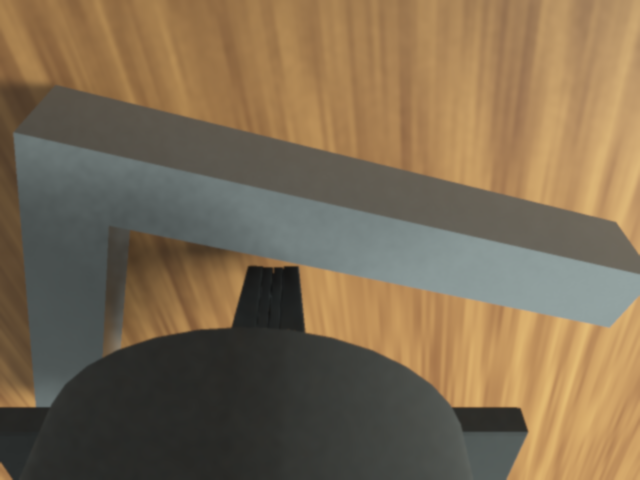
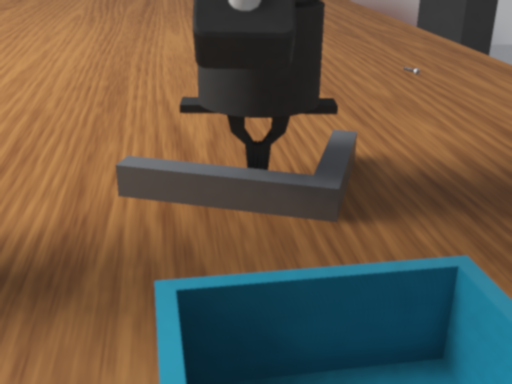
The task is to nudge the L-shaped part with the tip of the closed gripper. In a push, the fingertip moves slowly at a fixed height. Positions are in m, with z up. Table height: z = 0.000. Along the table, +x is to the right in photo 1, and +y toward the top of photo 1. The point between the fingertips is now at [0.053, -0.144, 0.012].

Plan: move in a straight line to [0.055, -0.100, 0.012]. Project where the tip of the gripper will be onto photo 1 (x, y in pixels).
[270, 129]

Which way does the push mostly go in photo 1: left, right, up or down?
up

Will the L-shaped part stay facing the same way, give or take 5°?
No

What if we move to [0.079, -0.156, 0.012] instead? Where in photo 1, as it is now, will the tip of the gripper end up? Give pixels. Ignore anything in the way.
[370, 311]

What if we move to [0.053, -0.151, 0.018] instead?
[274, 313]

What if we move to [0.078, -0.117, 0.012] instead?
[372, 193]

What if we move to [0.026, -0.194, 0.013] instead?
[197, 396]

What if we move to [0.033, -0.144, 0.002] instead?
[201, 253]
